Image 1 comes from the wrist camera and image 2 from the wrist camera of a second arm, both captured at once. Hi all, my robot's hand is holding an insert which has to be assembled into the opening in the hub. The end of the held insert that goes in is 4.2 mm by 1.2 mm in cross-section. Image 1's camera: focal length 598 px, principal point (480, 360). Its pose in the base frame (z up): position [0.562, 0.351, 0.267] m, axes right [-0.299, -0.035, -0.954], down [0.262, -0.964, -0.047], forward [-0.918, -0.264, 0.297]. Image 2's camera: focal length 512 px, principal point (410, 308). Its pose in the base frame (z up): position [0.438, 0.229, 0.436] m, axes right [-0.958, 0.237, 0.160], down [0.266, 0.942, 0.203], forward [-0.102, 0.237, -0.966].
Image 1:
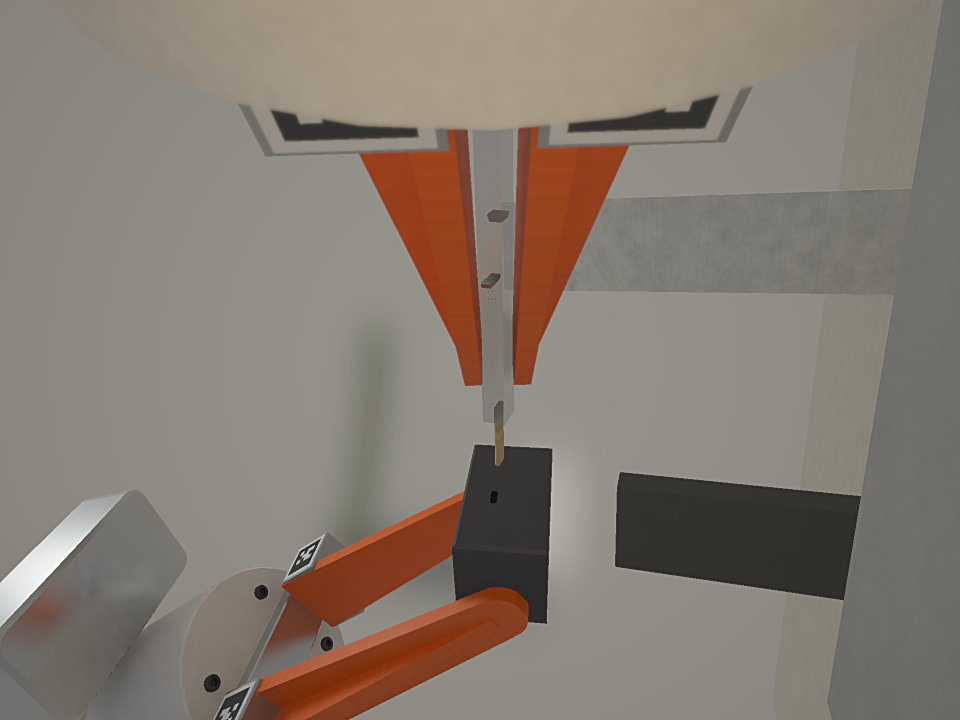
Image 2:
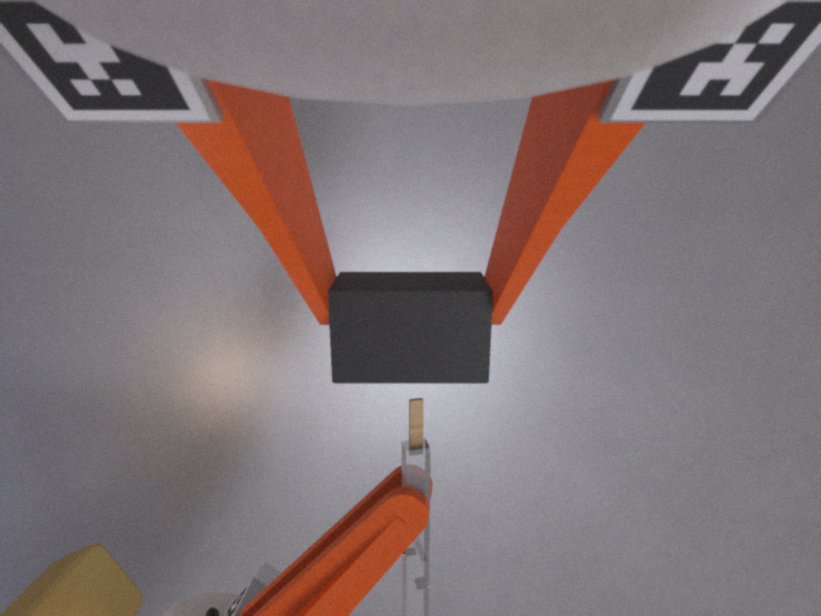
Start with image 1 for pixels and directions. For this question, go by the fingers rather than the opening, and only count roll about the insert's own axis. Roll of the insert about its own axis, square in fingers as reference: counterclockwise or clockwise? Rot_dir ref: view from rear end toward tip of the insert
Clockwise
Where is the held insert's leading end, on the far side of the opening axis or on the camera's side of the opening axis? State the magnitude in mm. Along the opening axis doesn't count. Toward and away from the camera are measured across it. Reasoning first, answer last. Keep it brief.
Image 1: tip at (499, 461), opening at (493, 497)
Image 2: tip at (416, 399), opening at (401, 372)
Let g be the gap along the axis, d the offset away from image 1's camera, and s the offset to the right in image 1
s ≈ 1.7 mm
In image 1 it looks 8.8 mm out along the axis: 0.74 g + 0.67 d = 8.8
In image 2 it looks 4.1 mm across the axis (right is positive): 0.99 d + 0.14 s = 4.1
Solving: g = 8.4 mm, d = 3.9 mm
Answer: 3.9 mm to the far side
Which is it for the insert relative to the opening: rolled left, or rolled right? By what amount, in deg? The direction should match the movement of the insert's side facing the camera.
15 degrees left
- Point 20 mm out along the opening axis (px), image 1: (492, 433)
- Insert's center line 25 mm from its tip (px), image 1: (498, 375)
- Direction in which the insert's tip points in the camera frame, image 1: [0.03, 0.87, 0.49]
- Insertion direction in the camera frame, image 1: [0.03, 0.87, 0.49]
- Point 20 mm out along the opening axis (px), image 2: (401, 439)
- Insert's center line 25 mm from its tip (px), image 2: (415, 478)
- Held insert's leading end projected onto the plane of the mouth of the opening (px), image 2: (416, 370)
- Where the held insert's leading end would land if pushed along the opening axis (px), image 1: (500, 486)
